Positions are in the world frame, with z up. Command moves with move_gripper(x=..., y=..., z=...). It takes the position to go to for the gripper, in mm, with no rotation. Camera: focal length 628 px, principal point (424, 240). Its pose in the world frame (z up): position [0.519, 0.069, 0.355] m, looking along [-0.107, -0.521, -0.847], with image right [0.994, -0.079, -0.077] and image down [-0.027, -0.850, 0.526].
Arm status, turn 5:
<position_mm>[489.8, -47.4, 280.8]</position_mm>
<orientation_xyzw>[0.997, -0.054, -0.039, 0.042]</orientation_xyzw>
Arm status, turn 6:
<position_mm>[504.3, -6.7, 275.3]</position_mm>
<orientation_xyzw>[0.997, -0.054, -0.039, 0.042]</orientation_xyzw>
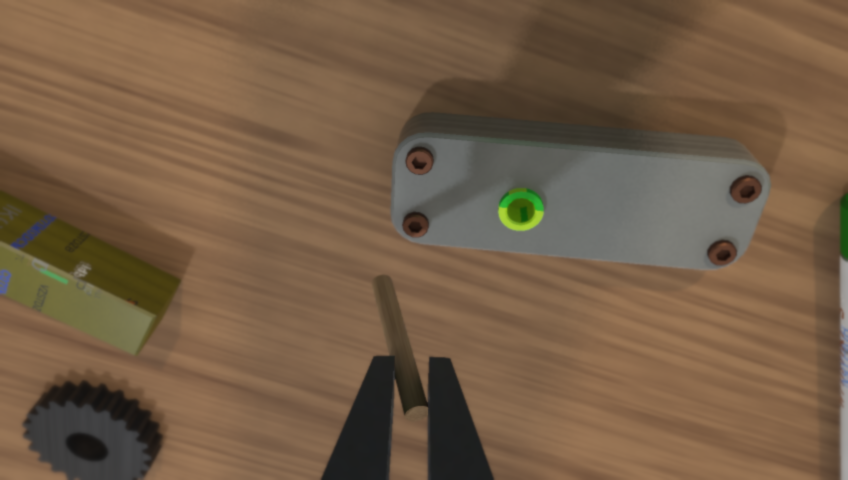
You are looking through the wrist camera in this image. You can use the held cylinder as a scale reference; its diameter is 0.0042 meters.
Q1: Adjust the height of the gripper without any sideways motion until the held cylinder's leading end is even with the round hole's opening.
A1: move_gripper(x=504.3, y=-6.7, z=264.8)
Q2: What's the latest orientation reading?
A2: [0.997, -0.054, -0.039, 0.042]
